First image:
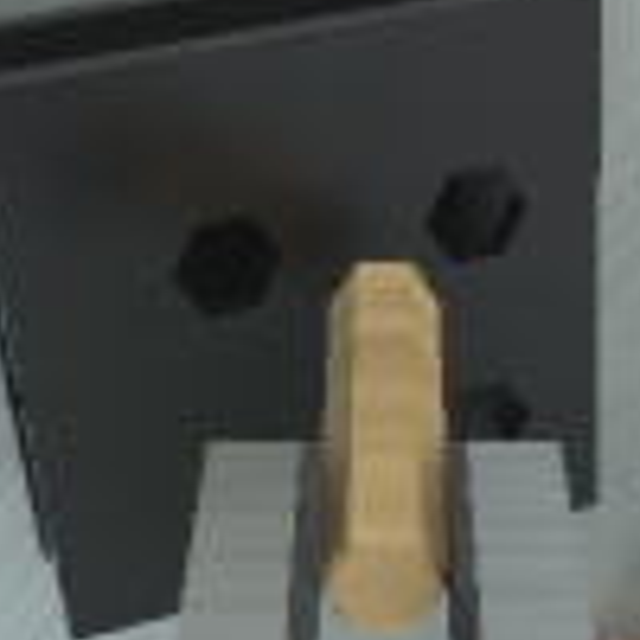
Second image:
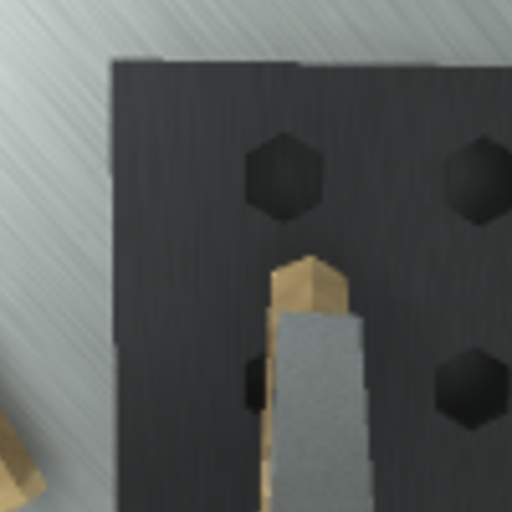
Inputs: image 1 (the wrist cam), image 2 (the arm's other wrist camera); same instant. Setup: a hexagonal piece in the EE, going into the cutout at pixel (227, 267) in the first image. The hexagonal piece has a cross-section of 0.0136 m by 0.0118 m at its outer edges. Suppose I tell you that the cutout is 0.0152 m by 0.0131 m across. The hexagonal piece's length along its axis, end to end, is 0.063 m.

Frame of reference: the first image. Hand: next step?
Swing the hexagonal piece's rear end 20° right, pivoting on its leading end. Twist it 4° counterclockwise, as seen from its rear end. Move the hexagonal piece 17.7 mm left and 2.9 mm toward the top of the picture. Then slide it straight in.
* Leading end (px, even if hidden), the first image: (384, 301)
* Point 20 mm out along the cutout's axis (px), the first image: (272, 330)
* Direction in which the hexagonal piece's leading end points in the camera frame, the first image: [0.00, -0.55, 0.84]
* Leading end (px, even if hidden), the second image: (307, 291)
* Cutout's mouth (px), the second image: (281, 385)
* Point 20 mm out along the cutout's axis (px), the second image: (280, 408)
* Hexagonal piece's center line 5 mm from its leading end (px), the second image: (307, 305)
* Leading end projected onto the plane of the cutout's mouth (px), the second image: (307, 284)
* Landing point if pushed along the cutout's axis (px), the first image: (356, 269)
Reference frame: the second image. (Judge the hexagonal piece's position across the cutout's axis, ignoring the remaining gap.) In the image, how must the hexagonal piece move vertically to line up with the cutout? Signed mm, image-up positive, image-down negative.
-17.4 mm
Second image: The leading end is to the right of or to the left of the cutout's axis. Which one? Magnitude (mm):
4.4 mm right
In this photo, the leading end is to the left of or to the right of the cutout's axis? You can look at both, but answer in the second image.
Right
